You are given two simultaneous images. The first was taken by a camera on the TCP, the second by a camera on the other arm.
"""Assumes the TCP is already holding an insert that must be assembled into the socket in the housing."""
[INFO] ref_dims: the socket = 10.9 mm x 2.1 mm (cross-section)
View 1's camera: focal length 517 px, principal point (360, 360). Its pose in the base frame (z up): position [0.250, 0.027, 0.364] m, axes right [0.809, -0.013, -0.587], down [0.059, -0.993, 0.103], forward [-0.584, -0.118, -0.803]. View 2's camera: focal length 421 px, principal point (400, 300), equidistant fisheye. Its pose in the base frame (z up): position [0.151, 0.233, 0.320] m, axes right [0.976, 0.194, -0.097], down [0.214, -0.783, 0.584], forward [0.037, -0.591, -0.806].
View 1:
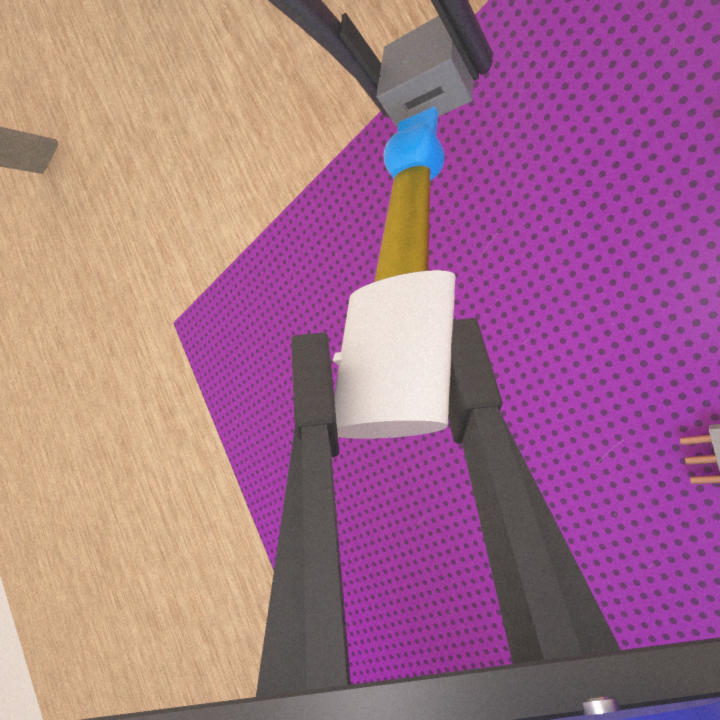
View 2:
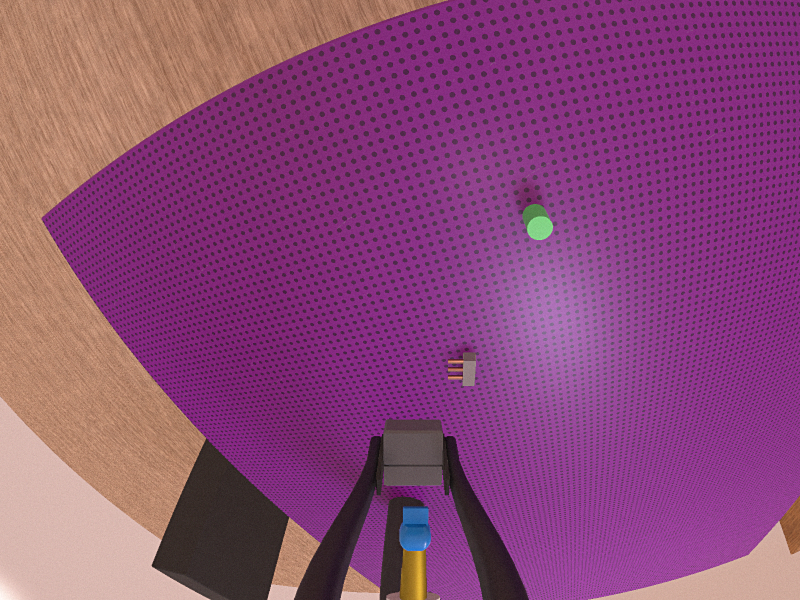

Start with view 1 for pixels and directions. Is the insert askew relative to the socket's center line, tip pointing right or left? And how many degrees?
Right, 0.5°
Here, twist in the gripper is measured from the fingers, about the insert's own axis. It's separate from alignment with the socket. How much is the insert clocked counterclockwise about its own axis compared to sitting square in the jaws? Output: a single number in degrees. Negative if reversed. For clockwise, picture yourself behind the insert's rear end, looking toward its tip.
+32.3
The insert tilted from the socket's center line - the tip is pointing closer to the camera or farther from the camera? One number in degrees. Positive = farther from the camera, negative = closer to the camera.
-0.3
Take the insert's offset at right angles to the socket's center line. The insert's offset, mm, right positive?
-1.1 mm
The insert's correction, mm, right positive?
1.1 mm
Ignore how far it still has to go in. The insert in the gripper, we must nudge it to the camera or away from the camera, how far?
Away from the camera, 4.1 mm.
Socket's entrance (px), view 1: (423, 99)
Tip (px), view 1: (418, 116)
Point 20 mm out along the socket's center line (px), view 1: (419, 150)
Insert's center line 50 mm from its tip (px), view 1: (401, 274)
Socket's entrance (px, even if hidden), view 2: (412, 477)
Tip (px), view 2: (415, 507)
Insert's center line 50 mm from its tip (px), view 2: (413, 591)
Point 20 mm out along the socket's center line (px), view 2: (412, 517)
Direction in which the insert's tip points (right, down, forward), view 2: [0.01, -1.00, -0.08]
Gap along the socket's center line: 12.3 mm
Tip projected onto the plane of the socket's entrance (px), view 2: (416, 482)
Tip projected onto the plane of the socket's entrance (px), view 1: (421, 85)
